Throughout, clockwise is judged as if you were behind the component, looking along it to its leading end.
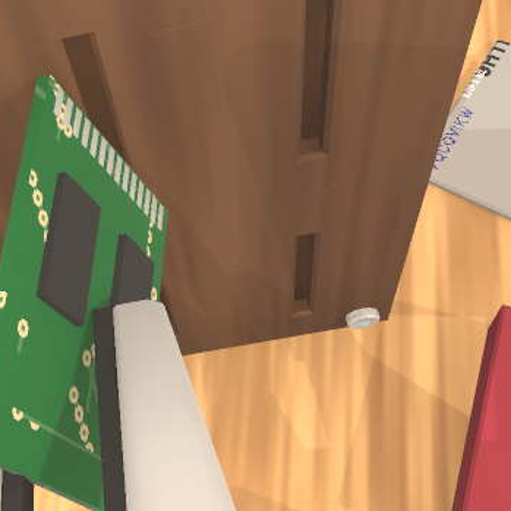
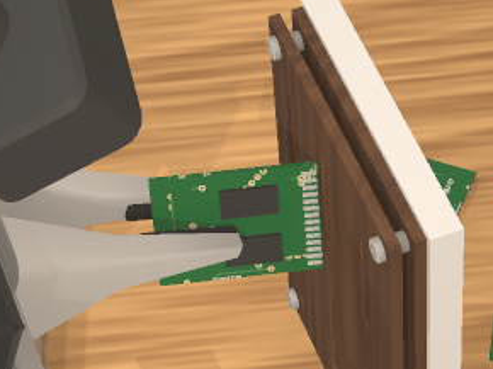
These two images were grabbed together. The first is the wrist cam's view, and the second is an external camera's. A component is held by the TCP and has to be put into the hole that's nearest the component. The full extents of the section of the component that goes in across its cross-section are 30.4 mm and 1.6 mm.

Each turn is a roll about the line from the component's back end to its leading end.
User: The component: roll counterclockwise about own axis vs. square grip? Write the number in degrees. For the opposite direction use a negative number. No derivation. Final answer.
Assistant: 18

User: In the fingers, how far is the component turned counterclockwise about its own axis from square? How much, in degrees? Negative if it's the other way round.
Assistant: 18
